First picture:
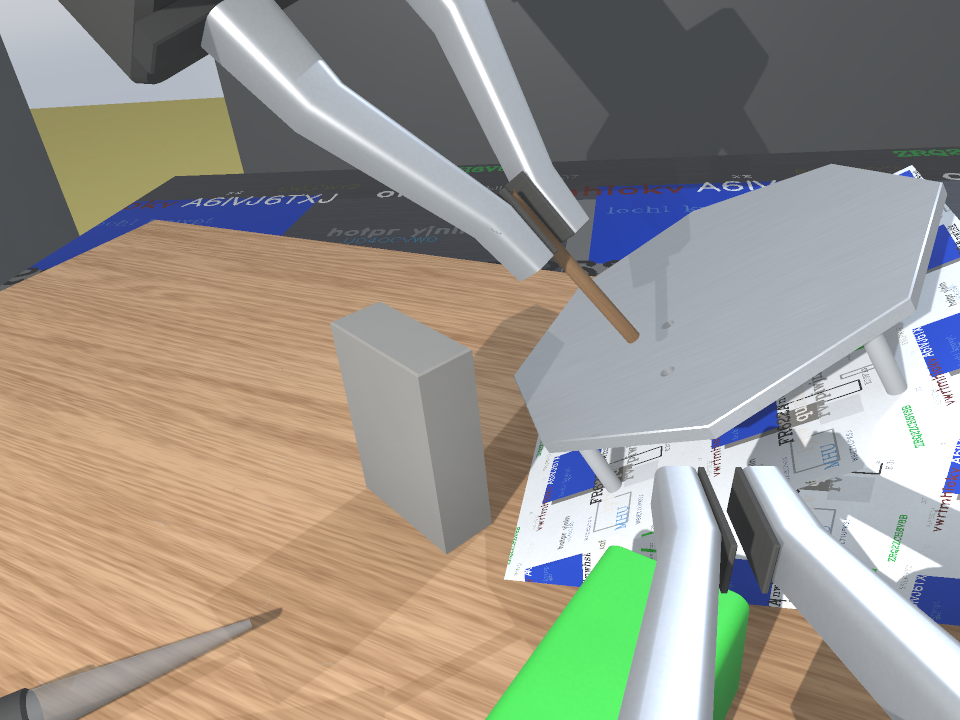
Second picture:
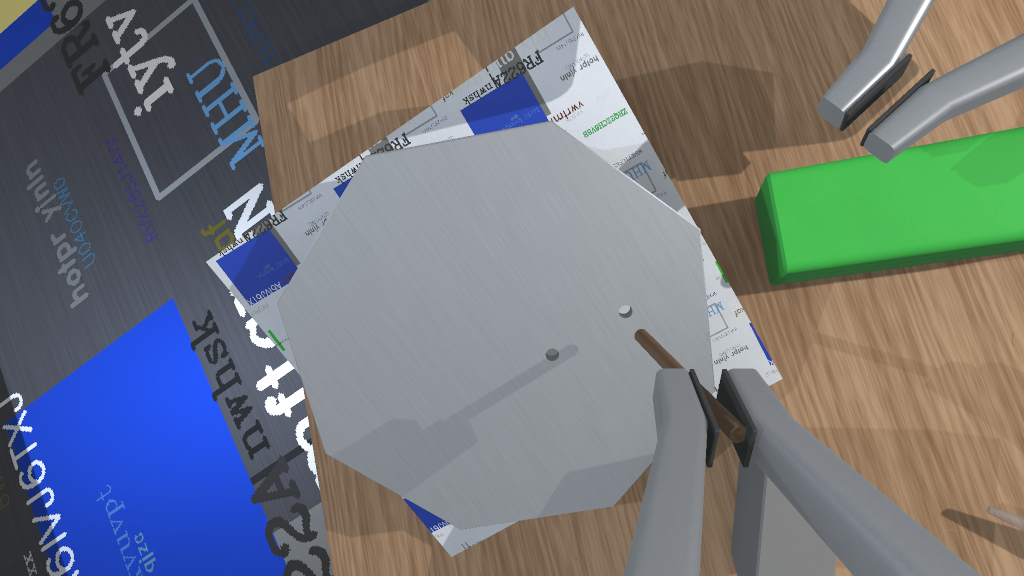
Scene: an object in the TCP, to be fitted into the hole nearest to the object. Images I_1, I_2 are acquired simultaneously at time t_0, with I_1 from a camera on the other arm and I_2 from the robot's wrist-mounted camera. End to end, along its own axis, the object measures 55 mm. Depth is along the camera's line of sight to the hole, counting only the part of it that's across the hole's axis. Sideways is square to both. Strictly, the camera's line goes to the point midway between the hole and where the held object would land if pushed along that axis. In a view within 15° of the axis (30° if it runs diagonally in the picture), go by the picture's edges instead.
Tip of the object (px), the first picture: (633, 337)
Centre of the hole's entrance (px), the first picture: (667, 371)
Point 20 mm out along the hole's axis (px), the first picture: (633, 316)
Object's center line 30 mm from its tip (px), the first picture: (568, 263)
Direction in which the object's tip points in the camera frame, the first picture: [0.65, 0.63, 0.41]
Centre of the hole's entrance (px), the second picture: (625, 311)
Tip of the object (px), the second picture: (640, 335)
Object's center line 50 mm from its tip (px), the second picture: (727, 423)
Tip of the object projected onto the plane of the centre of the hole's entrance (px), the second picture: (632, 318)
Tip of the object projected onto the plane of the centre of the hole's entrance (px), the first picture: (657, 376)
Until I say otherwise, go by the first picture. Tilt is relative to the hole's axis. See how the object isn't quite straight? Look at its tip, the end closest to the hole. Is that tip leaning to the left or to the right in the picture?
Right
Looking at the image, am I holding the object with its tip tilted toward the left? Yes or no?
No
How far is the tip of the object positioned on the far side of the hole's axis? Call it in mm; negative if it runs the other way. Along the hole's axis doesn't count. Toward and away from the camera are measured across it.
0
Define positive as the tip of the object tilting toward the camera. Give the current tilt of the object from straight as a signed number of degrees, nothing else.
-7
